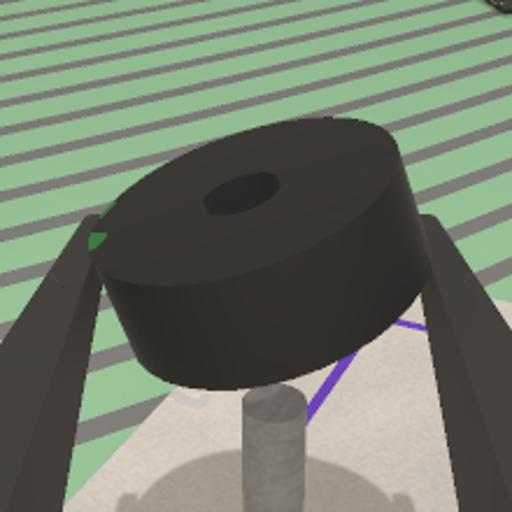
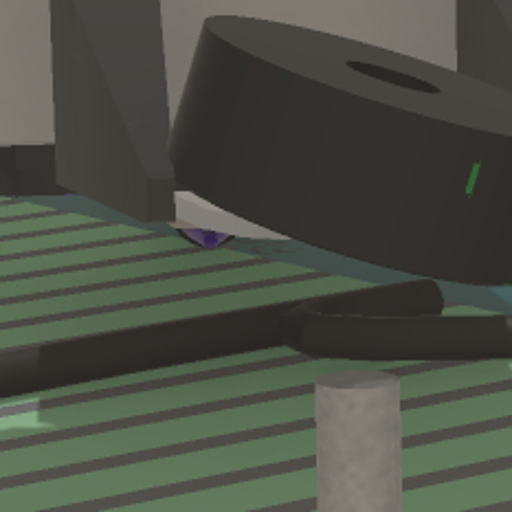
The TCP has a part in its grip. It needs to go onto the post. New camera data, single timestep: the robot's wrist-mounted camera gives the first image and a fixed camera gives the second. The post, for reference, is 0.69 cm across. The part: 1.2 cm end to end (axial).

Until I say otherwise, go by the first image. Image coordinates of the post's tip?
(274, 402)

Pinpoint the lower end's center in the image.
(279, 294)

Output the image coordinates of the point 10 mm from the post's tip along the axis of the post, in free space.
(274, 327)

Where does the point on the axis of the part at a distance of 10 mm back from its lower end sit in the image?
(248, 211)

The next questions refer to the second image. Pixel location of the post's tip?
(357, 379)

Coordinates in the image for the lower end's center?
(349, 218)

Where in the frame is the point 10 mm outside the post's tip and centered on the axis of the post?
(354, 259)

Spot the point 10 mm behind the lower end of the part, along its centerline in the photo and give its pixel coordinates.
(385, 101)

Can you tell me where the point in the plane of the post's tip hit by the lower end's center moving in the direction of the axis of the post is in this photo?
(352, 382)

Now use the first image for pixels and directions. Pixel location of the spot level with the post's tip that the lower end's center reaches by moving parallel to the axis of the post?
(278, 397)

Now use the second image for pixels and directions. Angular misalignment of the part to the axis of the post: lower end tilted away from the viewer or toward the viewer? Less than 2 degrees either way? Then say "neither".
neither

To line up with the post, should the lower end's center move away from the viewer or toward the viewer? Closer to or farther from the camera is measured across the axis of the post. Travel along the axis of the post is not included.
away

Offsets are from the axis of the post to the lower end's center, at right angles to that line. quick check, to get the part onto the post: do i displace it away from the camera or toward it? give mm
away from the camera, 1.0 mm

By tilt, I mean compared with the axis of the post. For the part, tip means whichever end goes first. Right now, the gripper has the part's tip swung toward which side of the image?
Left

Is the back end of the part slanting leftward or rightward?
It slants rightward.
